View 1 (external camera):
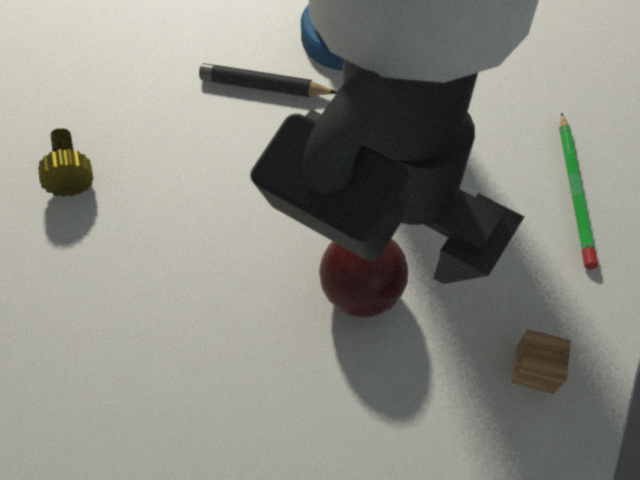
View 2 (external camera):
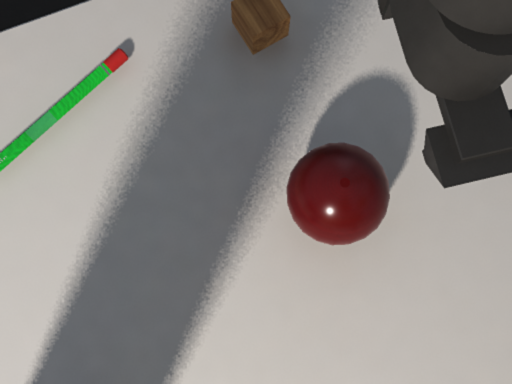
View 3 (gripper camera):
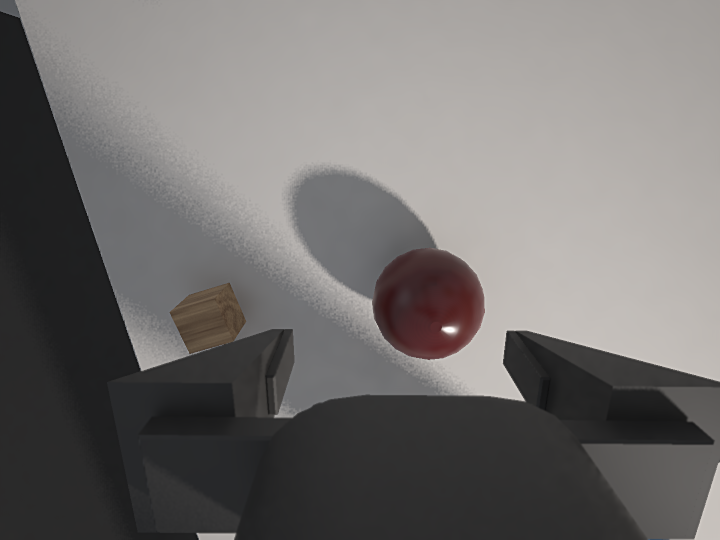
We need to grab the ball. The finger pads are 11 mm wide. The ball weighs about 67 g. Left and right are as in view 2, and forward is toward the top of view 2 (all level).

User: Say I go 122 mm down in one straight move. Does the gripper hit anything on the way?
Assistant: Yes
